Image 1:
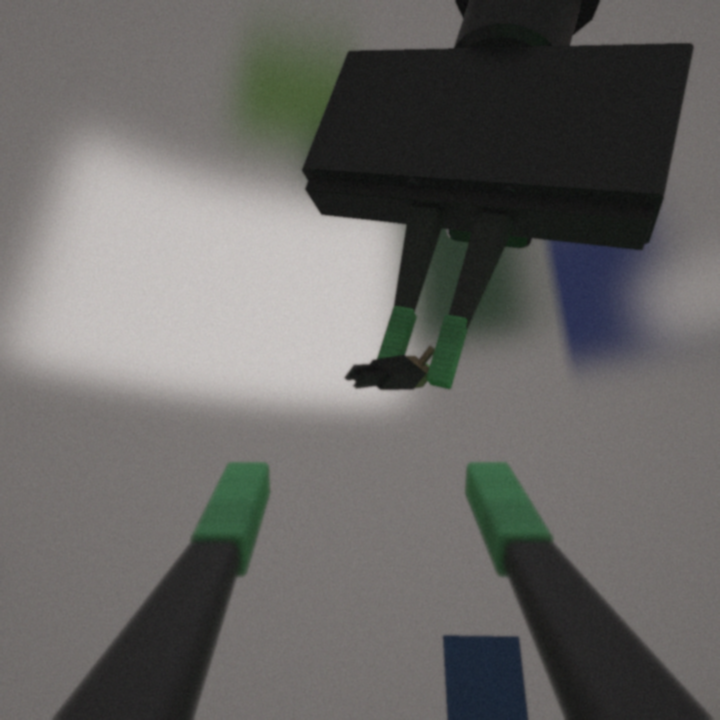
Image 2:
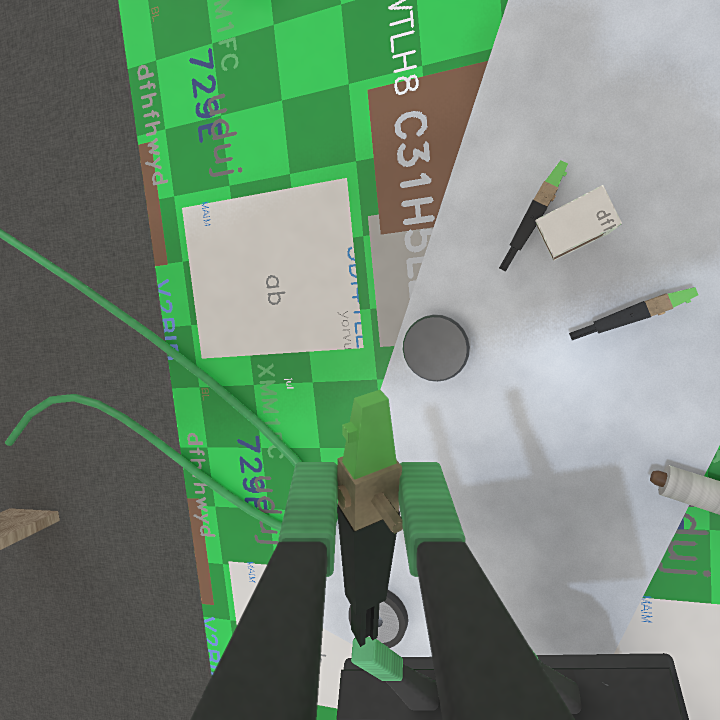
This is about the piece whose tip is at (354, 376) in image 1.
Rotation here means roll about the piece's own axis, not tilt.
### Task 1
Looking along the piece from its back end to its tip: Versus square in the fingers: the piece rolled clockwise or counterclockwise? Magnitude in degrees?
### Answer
27 degrees counterclockwise
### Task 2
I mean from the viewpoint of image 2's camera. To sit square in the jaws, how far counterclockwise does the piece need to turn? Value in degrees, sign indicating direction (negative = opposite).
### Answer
-27
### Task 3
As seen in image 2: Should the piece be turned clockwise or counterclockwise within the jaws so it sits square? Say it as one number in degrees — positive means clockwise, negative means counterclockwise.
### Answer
+27
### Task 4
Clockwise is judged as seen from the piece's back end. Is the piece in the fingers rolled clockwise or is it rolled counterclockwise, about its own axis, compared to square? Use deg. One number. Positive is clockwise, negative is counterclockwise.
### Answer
-27
